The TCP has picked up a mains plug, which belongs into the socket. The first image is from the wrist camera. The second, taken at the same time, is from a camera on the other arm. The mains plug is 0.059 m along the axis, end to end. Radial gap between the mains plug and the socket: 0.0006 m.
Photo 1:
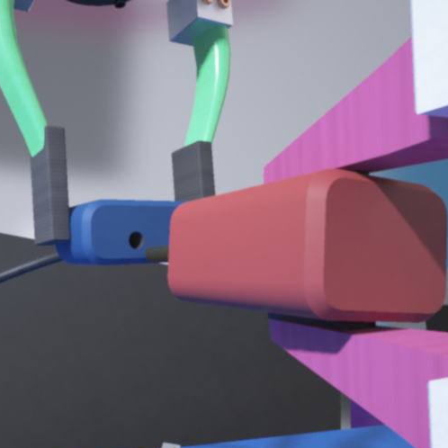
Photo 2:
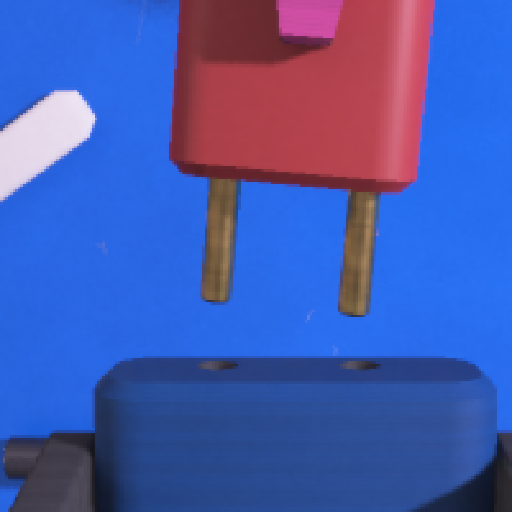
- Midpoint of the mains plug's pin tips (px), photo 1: x=178, y=256
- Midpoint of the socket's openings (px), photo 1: x=162, y=239
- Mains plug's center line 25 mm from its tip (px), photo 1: x=239, y=254
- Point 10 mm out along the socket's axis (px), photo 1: x=183, y=238
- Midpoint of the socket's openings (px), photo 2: x=289, y=365
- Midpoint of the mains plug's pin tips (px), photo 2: x=284, y=307
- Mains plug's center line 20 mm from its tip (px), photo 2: x=296, y=162
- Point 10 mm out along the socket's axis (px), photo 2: x=289, y=291
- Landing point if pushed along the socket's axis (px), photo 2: x=284, y=357
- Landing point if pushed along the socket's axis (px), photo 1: x=164, y=256
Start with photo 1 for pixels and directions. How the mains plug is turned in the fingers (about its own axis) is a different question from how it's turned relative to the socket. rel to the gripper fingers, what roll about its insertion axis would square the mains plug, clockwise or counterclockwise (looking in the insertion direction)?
counterclockwise
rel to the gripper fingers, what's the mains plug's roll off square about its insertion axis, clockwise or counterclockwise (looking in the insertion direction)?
clockwise
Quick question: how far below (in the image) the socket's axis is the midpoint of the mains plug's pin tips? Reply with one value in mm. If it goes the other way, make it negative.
+5.2
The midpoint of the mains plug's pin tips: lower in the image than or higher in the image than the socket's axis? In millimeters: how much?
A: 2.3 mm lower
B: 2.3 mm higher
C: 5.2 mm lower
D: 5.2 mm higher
C
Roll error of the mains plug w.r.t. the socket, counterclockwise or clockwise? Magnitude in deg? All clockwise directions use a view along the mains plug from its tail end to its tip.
6 deg clockwise
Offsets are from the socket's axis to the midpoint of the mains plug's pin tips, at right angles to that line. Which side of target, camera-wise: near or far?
Far.
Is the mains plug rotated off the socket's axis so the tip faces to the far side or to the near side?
Far side
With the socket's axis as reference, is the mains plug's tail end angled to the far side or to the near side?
Near side
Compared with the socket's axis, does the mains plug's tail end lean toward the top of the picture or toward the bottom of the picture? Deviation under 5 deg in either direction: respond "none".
none
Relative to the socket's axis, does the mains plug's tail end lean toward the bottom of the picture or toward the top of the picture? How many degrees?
1 deg up
